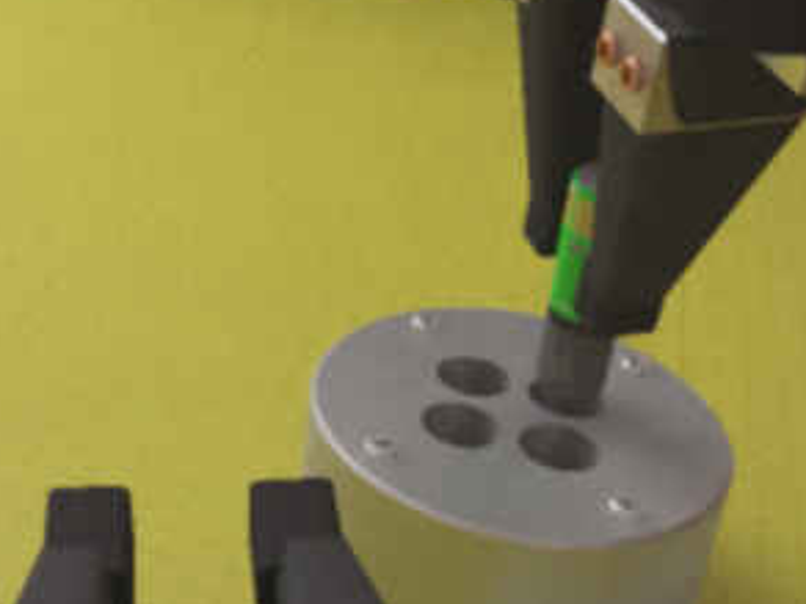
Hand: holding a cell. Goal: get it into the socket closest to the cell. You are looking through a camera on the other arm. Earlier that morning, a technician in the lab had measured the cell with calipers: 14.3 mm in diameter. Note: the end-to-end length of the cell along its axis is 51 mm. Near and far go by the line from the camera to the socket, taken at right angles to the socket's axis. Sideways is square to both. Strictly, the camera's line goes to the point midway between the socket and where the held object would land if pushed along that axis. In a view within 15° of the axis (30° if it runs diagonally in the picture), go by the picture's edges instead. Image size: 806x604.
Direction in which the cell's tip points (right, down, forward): [0.04, 0.83, 0.55]

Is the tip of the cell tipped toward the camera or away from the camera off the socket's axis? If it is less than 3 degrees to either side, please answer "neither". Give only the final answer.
Away

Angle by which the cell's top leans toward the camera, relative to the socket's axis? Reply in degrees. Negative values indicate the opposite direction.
8
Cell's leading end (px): (569, 378)
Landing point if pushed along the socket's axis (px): (565, 396)
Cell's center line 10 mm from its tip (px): (577, 342)
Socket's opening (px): (566, 396)
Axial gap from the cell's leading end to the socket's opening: 5 mm
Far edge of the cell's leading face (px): (573, 358)

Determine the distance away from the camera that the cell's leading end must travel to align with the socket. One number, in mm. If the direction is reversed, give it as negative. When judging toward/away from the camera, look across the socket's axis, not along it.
0
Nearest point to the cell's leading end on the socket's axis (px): (570, 378)
